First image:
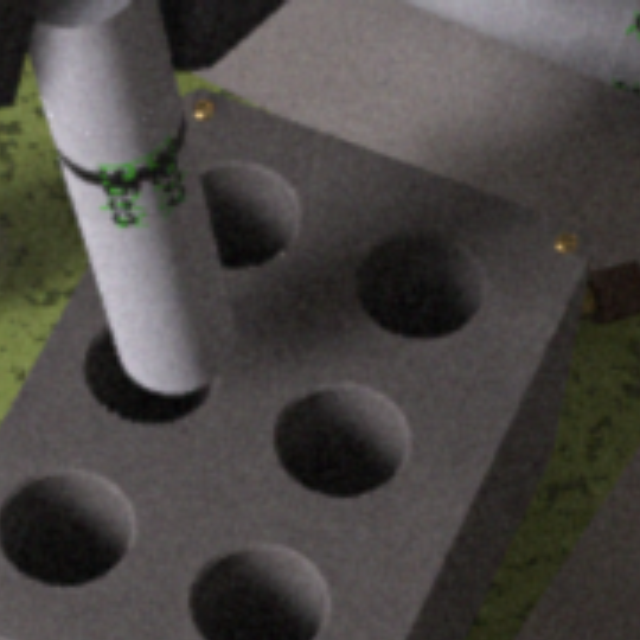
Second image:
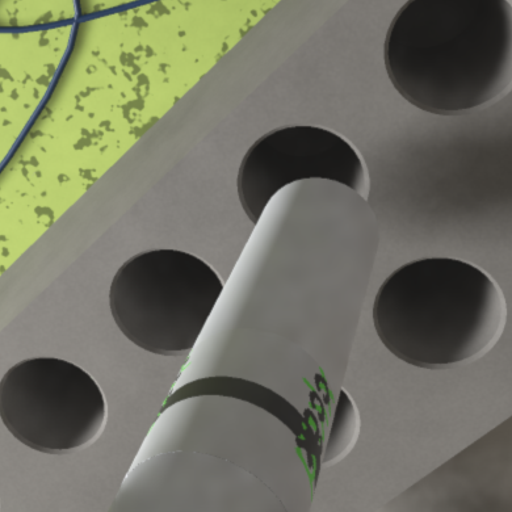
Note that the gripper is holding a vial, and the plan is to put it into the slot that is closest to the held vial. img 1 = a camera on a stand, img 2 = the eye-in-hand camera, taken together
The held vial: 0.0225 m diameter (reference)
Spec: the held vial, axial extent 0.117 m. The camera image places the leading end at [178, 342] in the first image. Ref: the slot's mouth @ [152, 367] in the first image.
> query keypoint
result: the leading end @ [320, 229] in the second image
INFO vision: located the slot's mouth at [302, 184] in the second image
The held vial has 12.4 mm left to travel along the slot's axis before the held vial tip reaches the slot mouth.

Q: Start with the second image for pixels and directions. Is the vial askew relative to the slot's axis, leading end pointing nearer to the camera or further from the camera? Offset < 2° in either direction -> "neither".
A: neither
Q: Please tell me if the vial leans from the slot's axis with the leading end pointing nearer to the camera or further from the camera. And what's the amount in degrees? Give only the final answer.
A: 1° nearer
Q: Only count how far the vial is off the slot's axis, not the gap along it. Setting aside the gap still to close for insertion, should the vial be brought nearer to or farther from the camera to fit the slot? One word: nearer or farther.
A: nearer
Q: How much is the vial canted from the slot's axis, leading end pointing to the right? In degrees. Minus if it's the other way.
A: 10
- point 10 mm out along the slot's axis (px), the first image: [152, 336]
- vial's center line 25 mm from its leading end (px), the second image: [297, 289]
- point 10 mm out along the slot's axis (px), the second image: [302, 203]
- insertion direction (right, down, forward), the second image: [0.19, -0.33, 0.92]
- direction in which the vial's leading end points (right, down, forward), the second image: [0.36, -0.35, 0.86]
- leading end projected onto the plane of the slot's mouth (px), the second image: [318, 205]
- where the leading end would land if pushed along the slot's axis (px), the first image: [177, 380]
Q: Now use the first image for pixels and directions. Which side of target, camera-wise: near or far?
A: Near.
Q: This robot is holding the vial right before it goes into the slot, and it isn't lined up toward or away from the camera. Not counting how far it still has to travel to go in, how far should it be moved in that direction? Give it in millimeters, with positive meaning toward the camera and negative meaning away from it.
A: -3 mm
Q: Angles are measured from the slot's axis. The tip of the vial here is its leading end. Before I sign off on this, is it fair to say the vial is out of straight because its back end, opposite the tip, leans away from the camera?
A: No
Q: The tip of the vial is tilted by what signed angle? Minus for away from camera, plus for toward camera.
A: -5°
